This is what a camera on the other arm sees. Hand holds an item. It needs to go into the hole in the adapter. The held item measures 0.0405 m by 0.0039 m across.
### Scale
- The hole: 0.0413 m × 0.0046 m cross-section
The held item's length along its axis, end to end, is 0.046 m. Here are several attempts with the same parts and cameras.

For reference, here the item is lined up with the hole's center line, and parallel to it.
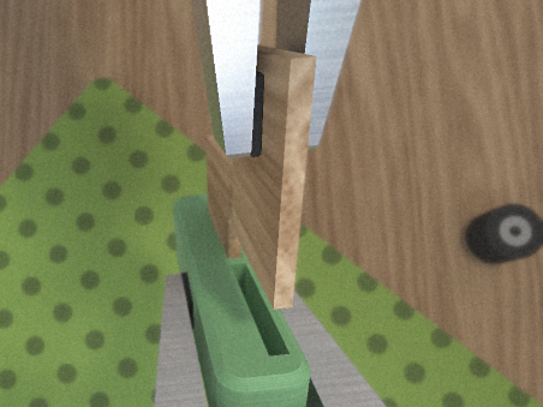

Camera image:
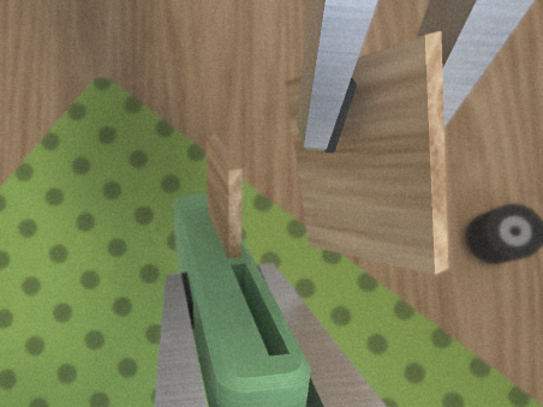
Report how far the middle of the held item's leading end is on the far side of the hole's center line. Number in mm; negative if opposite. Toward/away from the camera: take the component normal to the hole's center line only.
13.9

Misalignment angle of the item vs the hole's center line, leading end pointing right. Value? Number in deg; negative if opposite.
13

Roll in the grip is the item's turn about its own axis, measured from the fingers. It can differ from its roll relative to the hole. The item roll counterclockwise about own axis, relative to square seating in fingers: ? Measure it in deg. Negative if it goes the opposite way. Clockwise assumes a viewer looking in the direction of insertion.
26

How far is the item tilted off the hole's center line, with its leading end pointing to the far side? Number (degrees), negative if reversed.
-8

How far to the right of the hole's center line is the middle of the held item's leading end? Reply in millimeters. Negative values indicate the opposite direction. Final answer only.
25.6
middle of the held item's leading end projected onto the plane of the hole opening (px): [361, 285]
